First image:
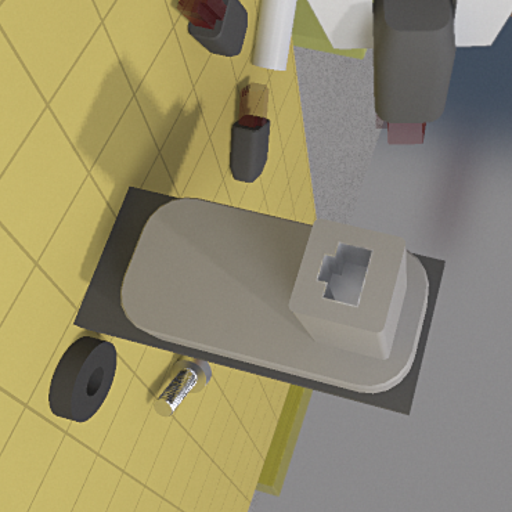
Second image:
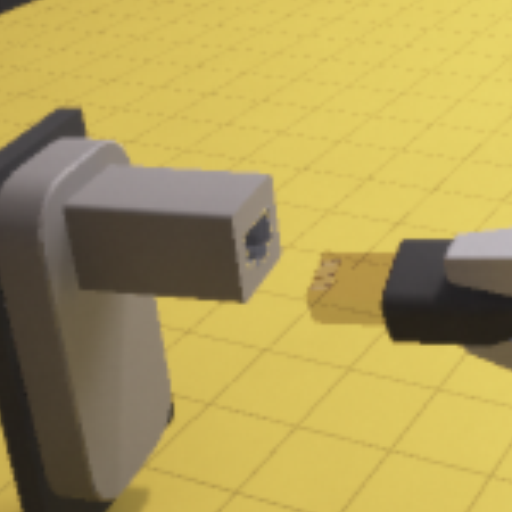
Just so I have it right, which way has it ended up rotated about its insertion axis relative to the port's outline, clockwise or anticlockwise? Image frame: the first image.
Anticlockwise
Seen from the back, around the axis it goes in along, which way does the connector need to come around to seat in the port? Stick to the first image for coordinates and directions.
Clockwise
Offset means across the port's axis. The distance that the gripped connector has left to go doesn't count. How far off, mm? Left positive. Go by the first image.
-15.5 mm
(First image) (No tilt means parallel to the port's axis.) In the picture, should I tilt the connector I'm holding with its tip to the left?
No
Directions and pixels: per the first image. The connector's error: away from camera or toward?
Away from the camera.
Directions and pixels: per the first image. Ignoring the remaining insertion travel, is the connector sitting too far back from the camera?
Yes.
